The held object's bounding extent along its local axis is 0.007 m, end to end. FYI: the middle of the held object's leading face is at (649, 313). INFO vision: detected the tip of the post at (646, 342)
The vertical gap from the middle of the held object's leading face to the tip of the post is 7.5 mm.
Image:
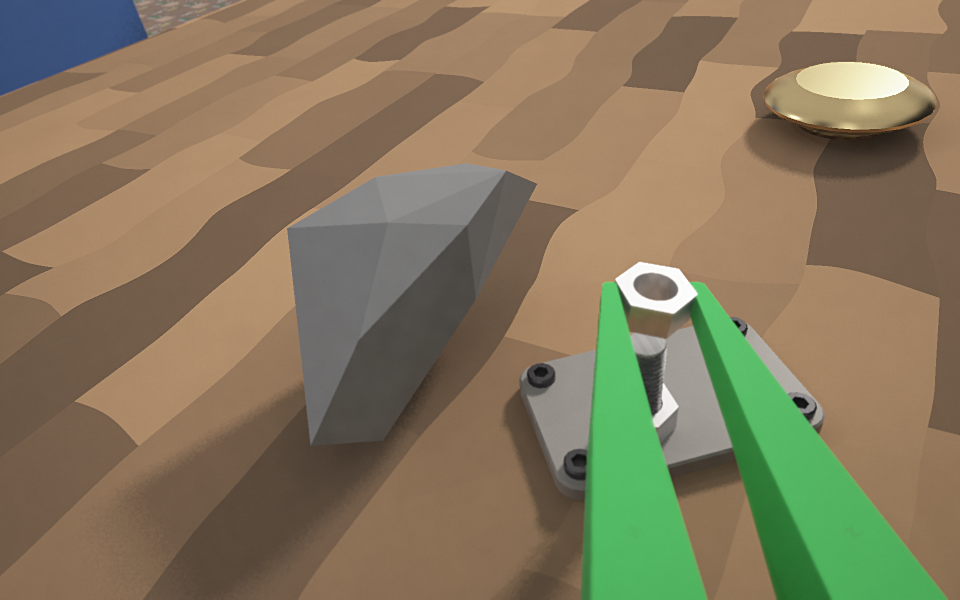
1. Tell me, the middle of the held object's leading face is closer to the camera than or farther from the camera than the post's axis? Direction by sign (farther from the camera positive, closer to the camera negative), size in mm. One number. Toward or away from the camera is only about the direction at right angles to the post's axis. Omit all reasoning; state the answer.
-0.1
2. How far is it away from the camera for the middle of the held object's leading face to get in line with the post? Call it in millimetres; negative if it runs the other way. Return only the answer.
0.1
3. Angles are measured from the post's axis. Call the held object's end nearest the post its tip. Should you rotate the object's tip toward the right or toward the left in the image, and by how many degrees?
Toward the right, 7°
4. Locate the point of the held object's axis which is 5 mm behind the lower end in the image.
(654, 293)
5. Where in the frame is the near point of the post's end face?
(645, 355)
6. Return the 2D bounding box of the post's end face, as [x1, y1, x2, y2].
[627, 329, 666, 355]
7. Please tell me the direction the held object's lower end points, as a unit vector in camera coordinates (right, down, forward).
[0.00, 0.75, 0.66]
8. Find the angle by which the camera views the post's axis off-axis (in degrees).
48°
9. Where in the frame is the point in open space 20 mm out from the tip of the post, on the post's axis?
(652, 260)
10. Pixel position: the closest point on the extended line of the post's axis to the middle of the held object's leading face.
(648, 313)
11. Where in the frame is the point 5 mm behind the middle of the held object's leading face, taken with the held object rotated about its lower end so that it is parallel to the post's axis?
(650, 293)
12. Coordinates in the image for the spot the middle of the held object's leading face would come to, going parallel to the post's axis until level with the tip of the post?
(647, 342)
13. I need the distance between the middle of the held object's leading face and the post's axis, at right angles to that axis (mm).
0.1 mm
